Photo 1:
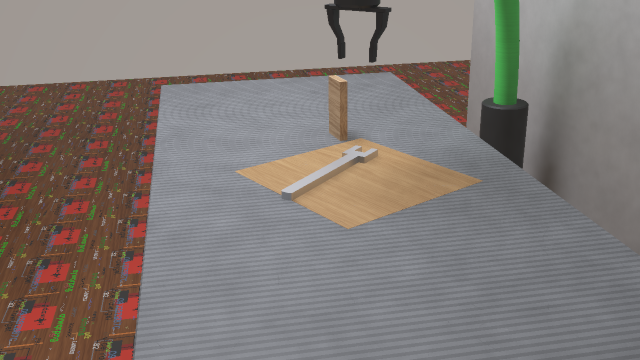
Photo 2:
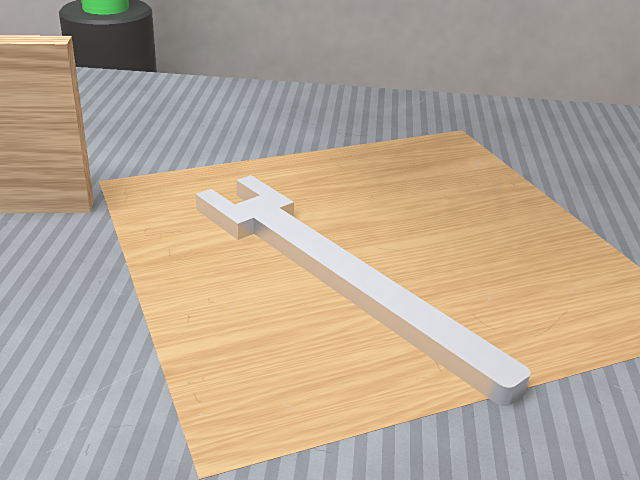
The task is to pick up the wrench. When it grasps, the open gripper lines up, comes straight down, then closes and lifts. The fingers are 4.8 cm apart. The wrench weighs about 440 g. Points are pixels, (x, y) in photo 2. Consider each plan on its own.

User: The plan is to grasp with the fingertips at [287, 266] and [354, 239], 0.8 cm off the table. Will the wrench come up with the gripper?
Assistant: Yes.

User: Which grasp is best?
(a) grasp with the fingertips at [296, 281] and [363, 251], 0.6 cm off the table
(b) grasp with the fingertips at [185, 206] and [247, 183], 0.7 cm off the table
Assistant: (a)

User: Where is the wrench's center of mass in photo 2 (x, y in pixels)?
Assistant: [333, 265]

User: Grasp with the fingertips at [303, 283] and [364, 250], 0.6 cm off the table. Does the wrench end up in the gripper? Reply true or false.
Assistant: true

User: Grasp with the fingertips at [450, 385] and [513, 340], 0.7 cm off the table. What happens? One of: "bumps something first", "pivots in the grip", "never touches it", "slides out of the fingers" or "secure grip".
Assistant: pivots in the grip

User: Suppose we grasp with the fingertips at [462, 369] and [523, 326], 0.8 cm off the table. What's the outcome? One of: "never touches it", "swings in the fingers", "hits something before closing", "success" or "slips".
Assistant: swings in the fingers

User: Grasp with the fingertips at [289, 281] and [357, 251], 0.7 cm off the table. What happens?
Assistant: It's held firmly, and lifts cleanly.

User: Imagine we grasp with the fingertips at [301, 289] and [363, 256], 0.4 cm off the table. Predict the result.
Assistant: It's held firmly, and lifts cleanly.

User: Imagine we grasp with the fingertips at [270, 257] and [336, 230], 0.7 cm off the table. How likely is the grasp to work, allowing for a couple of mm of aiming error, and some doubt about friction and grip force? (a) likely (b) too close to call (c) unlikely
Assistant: a
